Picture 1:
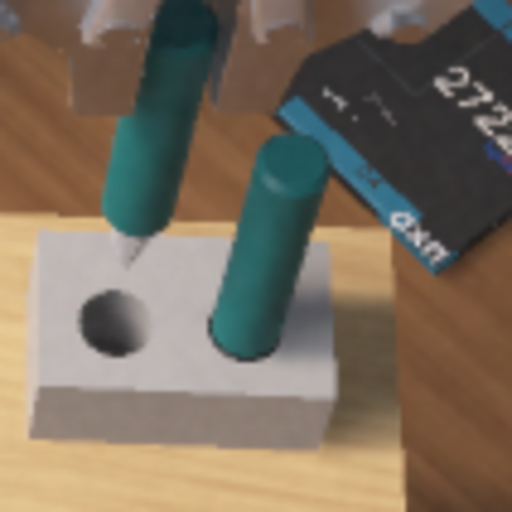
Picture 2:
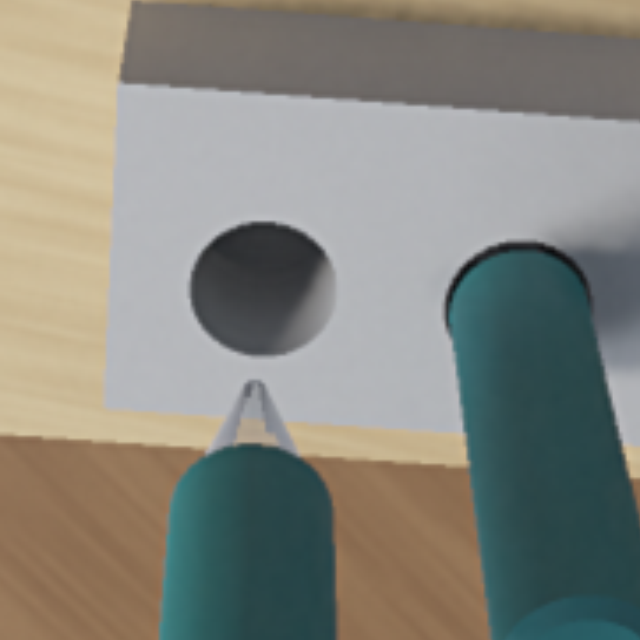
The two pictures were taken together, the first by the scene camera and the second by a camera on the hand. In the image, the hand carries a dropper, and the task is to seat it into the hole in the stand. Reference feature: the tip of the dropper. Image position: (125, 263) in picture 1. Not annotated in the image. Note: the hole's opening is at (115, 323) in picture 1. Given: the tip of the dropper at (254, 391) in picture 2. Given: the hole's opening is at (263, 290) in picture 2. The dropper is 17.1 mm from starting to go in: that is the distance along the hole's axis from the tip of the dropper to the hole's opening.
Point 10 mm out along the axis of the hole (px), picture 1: (123, 291)
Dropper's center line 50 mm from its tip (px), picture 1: (166, 79)
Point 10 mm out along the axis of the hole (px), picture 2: (262, 351)
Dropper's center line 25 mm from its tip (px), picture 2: (249, 587)
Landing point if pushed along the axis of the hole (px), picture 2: (257, 283)
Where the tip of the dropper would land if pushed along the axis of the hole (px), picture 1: (112, 320)
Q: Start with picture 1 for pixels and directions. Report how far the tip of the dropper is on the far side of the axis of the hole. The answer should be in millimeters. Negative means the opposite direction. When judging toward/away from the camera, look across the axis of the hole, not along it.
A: 0
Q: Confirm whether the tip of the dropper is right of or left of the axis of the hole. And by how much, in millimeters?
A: Left, 1 mm
